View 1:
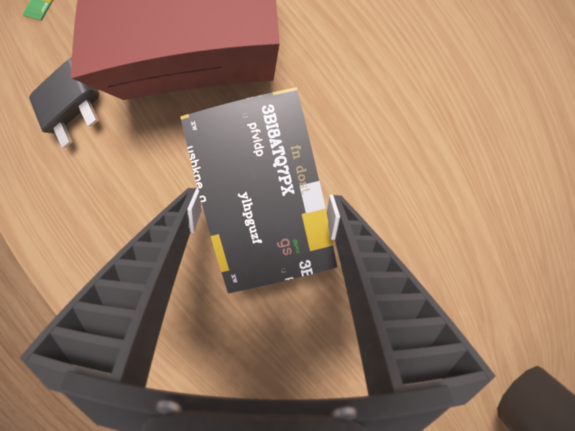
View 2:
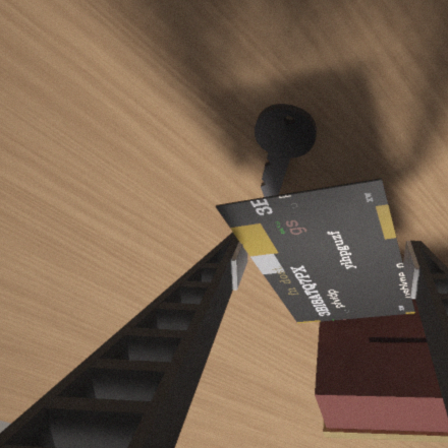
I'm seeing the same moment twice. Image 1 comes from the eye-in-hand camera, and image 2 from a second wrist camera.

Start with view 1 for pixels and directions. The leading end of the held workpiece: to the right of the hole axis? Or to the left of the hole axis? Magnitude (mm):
right, 33.9 mm

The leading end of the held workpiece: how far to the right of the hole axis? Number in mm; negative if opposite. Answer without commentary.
33.9

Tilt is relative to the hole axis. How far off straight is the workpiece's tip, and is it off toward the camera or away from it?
3°, away from the camera

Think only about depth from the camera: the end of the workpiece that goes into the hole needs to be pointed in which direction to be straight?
Toward the camera

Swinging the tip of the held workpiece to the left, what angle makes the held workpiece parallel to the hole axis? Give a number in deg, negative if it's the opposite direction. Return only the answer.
-9
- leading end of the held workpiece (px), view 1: (237, 100)
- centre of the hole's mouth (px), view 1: (161, 76)
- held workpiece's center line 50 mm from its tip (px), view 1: (264, 207)
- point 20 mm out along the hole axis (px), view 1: (163, 118)
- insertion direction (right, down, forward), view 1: [-0.07, -0.98, -0.18]
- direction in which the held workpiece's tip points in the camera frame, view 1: [-0.23, -0.96, -0.17]
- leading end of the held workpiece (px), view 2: (354, 317)
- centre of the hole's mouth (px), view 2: (430, 340)
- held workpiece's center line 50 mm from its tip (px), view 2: (325, 256)
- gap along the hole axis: 15.4 mm
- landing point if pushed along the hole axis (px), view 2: (356, 332)
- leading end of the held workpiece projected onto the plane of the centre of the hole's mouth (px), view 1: (235, 68)
